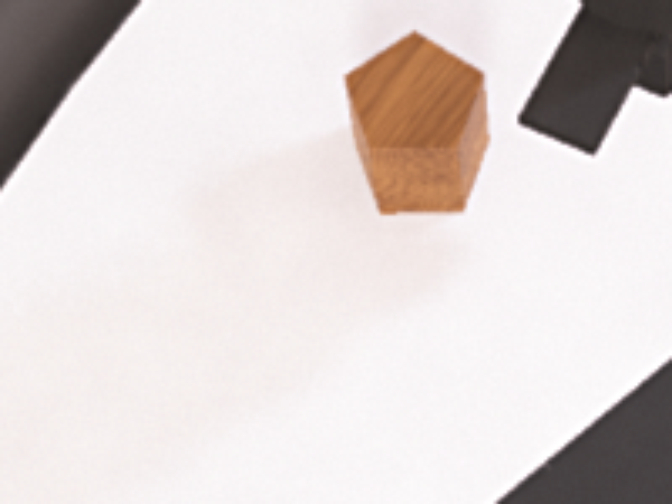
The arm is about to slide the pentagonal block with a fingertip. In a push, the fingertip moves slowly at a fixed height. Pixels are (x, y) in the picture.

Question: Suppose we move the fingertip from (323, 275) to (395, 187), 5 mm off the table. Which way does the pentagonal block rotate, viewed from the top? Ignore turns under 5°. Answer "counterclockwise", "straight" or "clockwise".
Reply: straight

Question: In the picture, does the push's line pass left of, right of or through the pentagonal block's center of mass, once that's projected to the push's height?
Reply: Through it

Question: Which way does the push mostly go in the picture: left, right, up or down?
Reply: up
